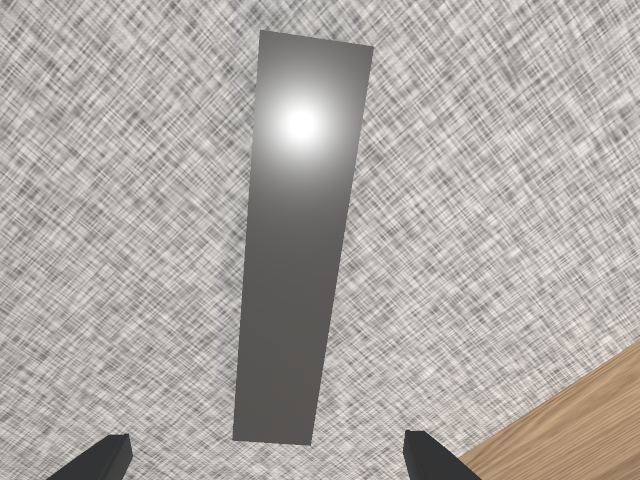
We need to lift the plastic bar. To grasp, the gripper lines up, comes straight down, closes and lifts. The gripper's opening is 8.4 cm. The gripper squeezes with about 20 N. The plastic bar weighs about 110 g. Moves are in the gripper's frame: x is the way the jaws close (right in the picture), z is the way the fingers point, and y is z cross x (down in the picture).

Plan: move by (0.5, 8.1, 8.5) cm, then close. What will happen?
It's held firmly, and lifts cleanly.
